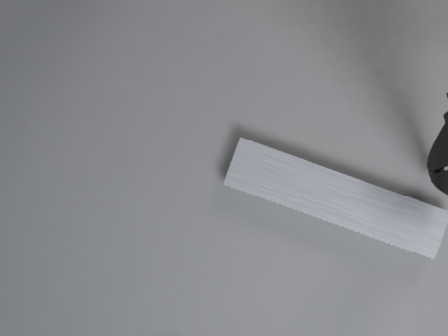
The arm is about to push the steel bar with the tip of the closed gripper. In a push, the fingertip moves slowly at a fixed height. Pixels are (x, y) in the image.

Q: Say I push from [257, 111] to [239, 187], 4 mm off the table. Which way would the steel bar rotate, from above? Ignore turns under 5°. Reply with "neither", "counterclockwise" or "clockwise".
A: counterclockwise
